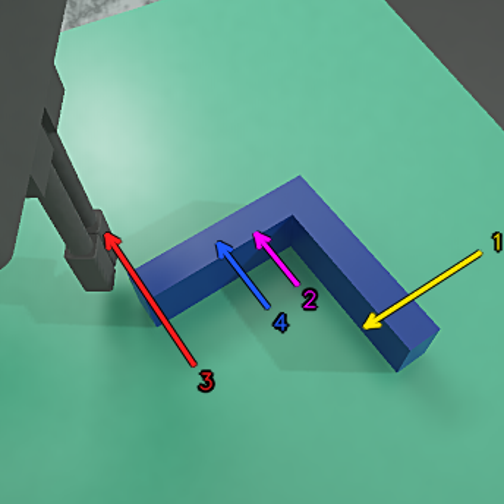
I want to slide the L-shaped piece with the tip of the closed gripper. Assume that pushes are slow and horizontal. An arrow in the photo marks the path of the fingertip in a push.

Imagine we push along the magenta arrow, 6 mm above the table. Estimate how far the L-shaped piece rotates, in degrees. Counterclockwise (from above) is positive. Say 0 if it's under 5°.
0
